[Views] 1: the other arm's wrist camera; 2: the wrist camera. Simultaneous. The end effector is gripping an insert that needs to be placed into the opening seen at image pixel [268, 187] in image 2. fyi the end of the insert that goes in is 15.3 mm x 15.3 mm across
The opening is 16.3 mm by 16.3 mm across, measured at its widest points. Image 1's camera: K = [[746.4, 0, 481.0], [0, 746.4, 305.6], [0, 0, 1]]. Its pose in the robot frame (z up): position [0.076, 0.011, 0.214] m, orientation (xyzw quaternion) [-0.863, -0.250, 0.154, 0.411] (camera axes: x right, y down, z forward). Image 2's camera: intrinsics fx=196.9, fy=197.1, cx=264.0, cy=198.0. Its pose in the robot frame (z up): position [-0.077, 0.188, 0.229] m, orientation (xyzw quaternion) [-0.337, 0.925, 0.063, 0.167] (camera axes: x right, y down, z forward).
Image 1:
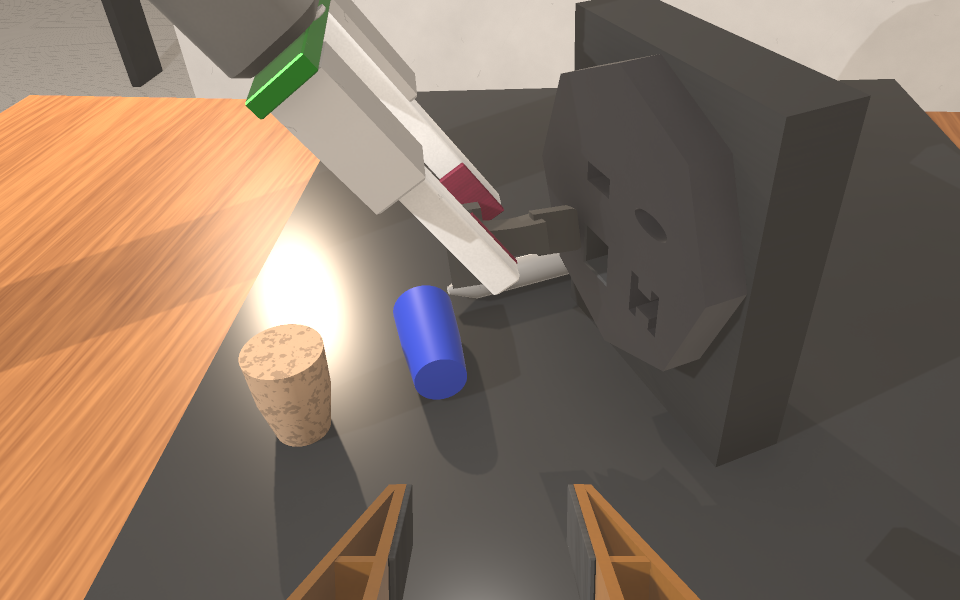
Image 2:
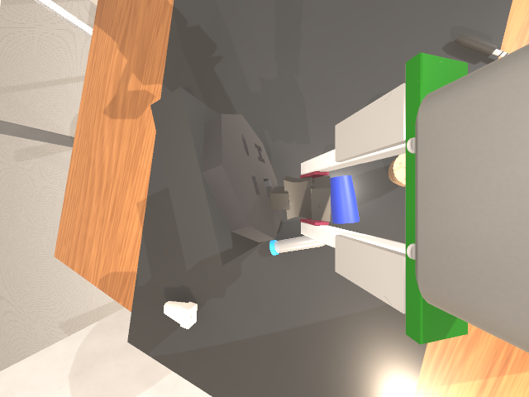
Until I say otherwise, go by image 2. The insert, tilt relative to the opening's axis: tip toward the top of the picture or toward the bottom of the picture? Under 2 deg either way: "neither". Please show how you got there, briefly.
Tip at [272, 197]
30 mm back along its center line: [306, 197]
If it were straight, that would be at [304, 188]
The difference has a component of 9.9 px toward the bottom of the picture
At about 1.19 px/mm, that's 9.9 / 1.19 = 8.3 mm
Its tail end leans asin(8.3 / 30) = 16° that way, so its tip points toward the top of the picture
So: Up

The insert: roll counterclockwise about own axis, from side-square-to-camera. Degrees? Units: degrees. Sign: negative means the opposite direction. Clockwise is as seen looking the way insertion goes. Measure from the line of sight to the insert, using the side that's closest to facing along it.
+25

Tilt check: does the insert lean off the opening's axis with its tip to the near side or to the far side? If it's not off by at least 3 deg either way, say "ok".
ok

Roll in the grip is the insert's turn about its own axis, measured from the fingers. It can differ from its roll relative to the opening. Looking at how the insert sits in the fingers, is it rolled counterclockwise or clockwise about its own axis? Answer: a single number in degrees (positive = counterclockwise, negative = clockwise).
+25

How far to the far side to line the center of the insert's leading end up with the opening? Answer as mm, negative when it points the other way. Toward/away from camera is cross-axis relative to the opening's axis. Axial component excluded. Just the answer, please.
+8.0

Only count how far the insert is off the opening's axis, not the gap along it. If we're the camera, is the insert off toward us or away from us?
toward us

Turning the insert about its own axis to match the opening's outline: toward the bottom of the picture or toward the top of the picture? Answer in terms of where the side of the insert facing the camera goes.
Up

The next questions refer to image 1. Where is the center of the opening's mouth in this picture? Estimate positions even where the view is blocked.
[595, 254]

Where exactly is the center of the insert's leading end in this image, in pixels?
[575, 226]

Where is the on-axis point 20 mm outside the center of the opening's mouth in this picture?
[546, 268]

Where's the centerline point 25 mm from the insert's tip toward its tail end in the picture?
[510, 236]

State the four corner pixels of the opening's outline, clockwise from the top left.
[585, 225], [607, 247], [605, 283], [584, 261]

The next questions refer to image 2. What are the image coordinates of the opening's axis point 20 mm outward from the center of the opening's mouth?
[289, 180]

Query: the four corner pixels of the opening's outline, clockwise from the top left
[263, 177], [269, 179], [273, 195], [268, 195]

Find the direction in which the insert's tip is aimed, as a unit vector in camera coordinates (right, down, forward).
[-0.95, 0.00, 0.30]

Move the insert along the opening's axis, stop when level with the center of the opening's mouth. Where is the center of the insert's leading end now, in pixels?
[269, 198]

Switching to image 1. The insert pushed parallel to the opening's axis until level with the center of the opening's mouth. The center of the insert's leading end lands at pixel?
[581, 224]
